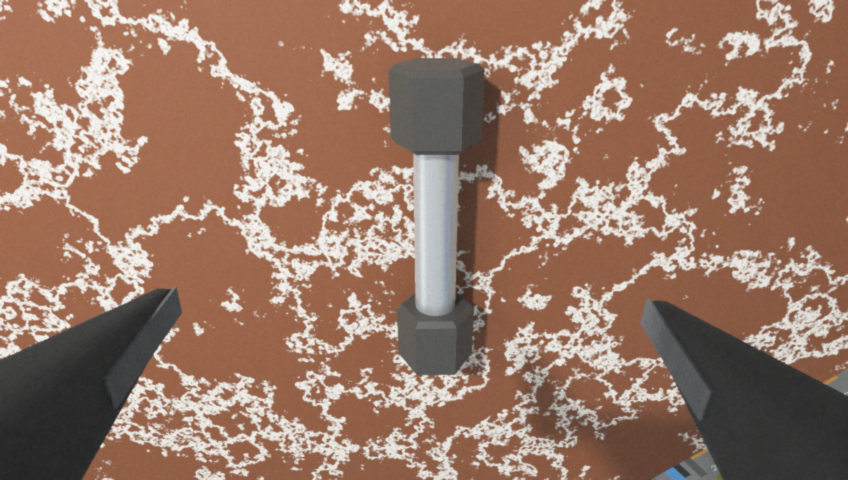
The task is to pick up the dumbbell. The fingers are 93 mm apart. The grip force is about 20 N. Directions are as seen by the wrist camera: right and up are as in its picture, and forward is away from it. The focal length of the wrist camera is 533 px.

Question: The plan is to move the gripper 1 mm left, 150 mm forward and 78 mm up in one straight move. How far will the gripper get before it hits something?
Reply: All the way

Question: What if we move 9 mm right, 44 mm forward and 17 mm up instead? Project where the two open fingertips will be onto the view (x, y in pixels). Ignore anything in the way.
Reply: [282, 220] and [611, 229]

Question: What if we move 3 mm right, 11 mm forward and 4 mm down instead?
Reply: [217, 312] and [637, 322]

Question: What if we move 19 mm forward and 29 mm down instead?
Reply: [218, 412] and [610, 420]

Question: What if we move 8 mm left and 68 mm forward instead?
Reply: [251, 276] and [535, 283]

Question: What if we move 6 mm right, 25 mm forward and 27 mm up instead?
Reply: [248, 178] and [624, 188]

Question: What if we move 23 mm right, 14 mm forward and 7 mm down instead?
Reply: [309, 321] and [717, 331]

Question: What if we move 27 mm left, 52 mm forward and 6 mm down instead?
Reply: [167, 300] and [480, 307]
